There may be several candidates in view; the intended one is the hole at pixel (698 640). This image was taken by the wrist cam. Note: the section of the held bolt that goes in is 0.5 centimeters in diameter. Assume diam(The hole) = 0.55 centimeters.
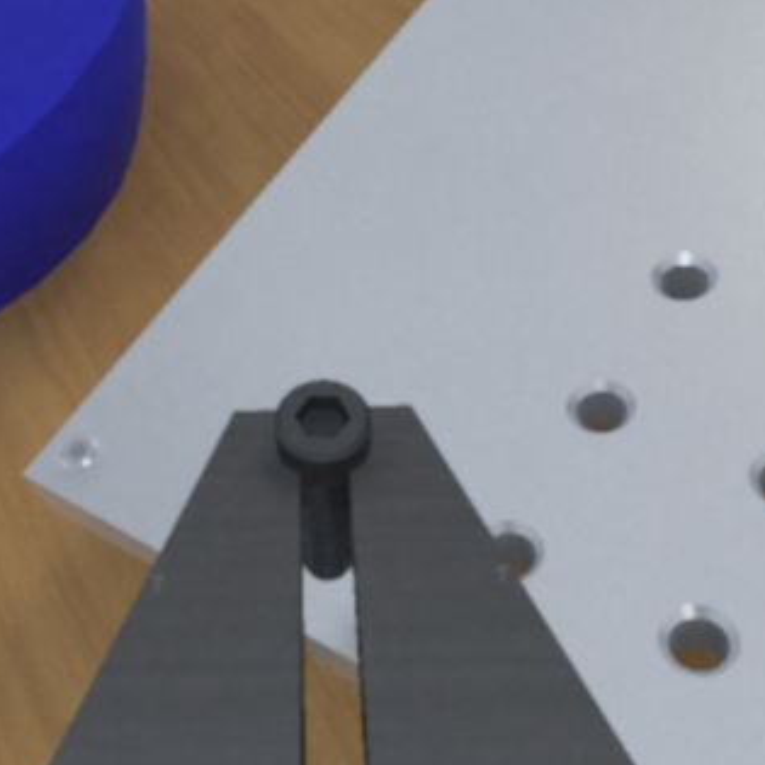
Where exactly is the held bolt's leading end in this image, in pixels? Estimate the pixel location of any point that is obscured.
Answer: (327, 559)
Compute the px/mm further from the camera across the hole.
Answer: 10.3
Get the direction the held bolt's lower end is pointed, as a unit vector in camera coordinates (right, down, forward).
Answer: [0.07, 0.54, 0.84]
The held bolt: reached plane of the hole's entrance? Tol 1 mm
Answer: no
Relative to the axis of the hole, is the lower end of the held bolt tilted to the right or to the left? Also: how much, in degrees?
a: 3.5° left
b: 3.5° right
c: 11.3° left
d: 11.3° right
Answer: c
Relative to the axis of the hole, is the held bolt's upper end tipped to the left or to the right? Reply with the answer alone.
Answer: right
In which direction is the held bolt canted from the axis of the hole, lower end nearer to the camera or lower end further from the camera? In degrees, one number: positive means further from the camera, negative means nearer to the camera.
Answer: 5.7
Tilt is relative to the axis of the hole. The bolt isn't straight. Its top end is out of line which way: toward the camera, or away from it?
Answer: toward
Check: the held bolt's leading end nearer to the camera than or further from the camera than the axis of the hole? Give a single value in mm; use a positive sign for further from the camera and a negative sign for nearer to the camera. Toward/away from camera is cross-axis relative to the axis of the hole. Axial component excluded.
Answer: 11.3
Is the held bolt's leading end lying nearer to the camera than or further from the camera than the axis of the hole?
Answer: further
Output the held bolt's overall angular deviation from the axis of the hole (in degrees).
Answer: 12.6
